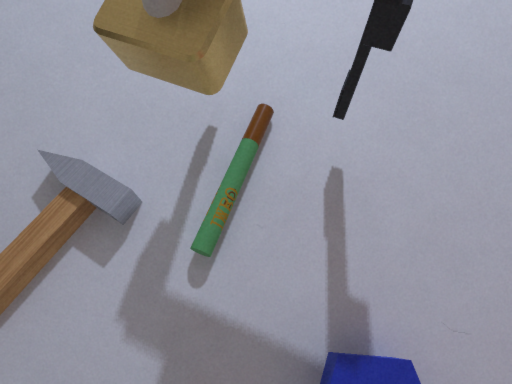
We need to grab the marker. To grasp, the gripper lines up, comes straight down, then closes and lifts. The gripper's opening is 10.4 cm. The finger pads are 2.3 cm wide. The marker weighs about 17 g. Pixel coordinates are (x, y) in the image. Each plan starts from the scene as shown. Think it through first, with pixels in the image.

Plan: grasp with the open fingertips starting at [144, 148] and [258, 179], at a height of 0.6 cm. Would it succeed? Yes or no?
Way in: clear.
The fingers overlap it by 1.0 cm from their tips.
Width at the pads: 1.6 cm
Once gripped, the pads press on it head-on.
Weight: about 17 g
Center of mass: [236, 172], 0.0 cm horizontally from the middle of where it's gripped
The pads can hold that.
Answer: Yes

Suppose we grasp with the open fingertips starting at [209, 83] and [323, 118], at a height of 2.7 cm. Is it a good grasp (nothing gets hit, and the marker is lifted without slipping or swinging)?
Way in: clear.
Between the pads: nothing. They close 1.0 cm short of it.
Answer: No
